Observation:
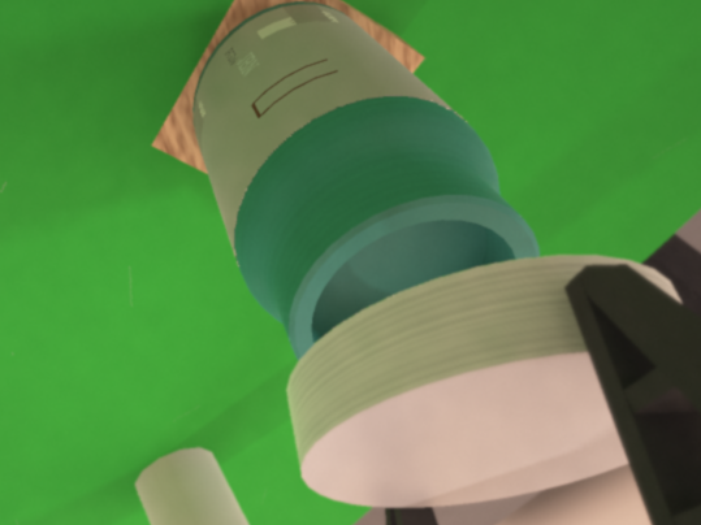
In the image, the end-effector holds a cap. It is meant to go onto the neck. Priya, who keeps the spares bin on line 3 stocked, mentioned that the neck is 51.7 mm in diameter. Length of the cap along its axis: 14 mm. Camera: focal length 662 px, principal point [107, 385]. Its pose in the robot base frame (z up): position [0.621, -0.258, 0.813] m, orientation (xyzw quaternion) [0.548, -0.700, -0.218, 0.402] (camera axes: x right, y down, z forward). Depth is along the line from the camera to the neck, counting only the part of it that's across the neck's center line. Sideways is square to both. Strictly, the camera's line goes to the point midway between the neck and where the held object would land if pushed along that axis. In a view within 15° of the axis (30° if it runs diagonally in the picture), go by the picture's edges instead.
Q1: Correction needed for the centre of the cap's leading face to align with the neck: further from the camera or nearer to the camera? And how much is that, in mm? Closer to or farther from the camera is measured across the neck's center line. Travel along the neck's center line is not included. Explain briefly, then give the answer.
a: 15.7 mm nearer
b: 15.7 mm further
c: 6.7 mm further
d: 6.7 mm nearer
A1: Leading end at [463, 366], neck at [412, 309]
Gap along the axis ≈ 33.5 mm
Pushed straight on, it lands at [391, 256]
Its miss has a component of 56.9 px nearer to the camera
Scale that way ≈ 3.63 px/mm
Offset = 56.9 / 3.63 = 15.7 mm
Answer: b

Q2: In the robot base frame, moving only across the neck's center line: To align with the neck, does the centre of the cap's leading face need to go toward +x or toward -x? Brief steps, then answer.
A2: Move to the right ≈ -2.1 mm, along [0.57, -0.82, 0.13]
Move further from the camera ≈ 15.7 mm, along [-0.80, -0.51, 0.30]
x: -2.1 × 0.57 + 15.7 × -0.8 = -13.8 mm
Answer: -x

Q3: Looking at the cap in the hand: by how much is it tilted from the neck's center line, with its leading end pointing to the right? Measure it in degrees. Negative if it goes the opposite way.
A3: 12

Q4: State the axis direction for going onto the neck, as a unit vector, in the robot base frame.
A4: [-0.18, -0.27, -0.94]

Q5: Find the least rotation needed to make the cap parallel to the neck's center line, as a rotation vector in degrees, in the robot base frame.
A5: [2, 17, -5]

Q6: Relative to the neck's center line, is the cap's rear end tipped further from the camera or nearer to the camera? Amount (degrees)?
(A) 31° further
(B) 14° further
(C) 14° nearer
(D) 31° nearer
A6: B

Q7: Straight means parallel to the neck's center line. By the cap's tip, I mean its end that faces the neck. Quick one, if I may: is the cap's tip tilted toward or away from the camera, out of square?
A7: Toward
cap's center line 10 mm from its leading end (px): [481, 422]
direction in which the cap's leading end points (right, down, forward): [-0.03, -0.88, 0.48]
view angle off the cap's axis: 64°
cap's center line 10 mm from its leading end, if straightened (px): [491, 410]
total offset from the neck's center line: 15.8 mm
